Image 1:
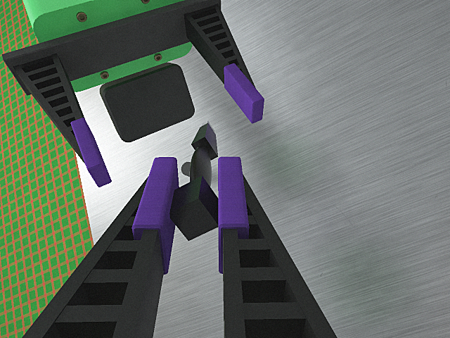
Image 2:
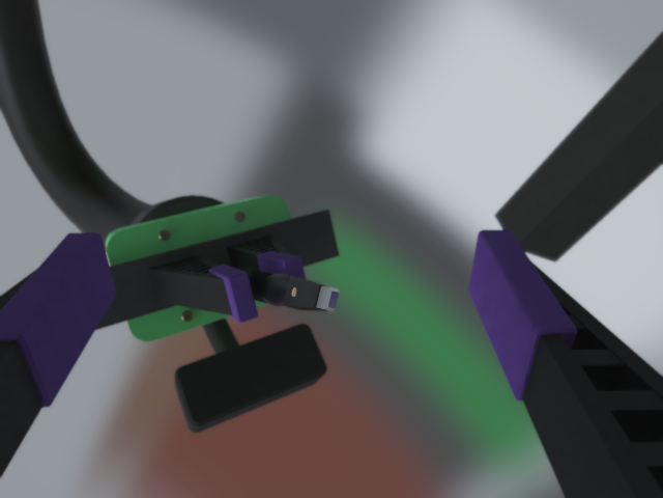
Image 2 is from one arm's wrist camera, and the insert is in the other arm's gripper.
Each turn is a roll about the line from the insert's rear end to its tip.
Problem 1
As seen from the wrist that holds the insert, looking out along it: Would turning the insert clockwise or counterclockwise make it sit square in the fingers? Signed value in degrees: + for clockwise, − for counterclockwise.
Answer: 31
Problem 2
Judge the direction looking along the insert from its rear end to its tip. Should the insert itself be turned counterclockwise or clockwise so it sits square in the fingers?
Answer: clockwise
